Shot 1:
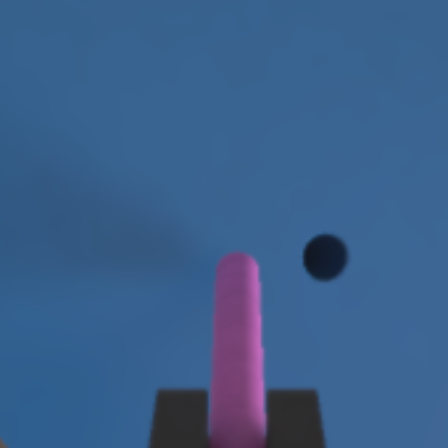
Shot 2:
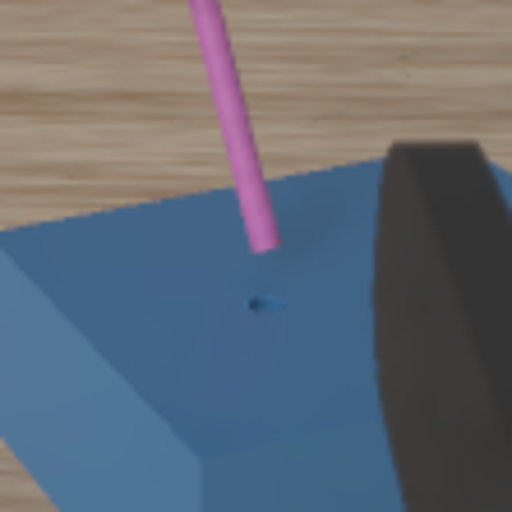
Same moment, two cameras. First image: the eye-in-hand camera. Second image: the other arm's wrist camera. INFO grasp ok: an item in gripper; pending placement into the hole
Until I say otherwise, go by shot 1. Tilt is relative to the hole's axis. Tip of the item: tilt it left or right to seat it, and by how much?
Left by 12.4°
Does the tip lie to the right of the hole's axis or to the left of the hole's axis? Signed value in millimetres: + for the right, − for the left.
-10
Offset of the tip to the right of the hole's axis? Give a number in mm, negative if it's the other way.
-10
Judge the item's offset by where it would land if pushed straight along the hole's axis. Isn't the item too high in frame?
No
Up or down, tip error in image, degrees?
Up 17.8°
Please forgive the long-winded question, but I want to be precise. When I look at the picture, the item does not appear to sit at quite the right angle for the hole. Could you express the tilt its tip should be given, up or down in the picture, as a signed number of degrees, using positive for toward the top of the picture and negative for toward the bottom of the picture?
-17.8°
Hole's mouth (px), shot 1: (325, 257)
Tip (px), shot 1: (237, 272)
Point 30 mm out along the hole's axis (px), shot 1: (434, 265)
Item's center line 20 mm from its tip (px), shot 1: (237, 355)
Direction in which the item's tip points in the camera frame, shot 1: [0.00, -0.49, 0.87]
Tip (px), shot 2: (266, 247)
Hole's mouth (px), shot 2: (265, 303)
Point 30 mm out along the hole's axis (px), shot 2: (273, 94)
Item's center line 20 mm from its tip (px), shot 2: (230, 106)
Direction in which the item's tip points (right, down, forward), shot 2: [0.26, 0.95, 0.18]
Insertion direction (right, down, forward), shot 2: [0.01, 0.89, 0.46]
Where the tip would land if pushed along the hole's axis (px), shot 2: (265, 271)
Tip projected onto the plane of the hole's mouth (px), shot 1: (228, 271)
